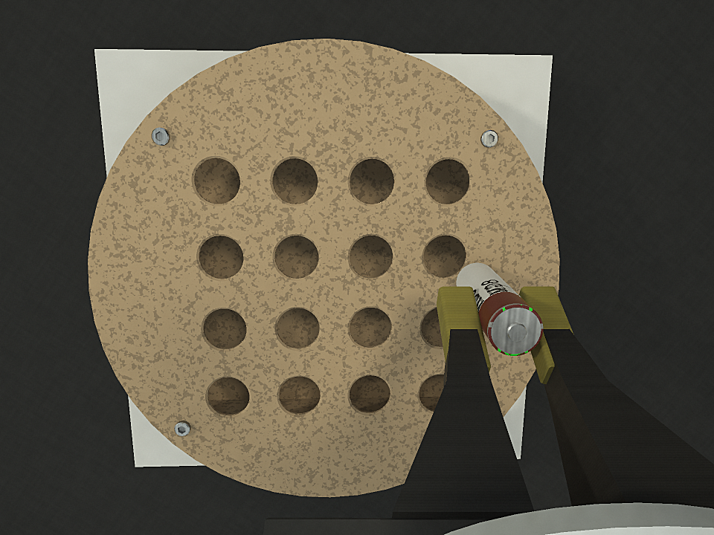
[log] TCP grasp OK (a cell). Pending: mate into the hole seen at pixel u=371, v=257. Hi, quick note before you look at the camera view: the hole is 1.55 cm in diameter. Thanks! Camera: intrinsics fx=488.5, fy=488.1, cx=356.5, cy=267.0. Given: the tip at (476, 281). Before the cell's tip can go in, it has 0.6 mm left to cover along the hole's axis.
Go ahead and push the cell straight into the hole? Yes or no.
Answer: No. Swing the cell's tail end 4° right, pivoting on its tip. Move the cell 37.7 mm left and 9.1 mm up in the image. Then slide it straight in.
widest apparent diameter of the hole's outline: 44 px
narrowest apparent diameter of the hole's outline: 42 px
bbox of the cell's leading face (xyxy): [456, 262, 496, 300]
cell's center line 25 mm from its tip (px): (492, 302)
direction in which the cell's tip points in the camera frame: [0.03, -0.23, 0.97]
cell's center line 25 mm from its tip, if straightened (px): (498, 300)
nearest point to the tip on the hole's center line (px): (371, 257)
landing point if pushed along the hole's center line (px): (475, 281)
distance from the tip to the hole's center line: 38.8 mm
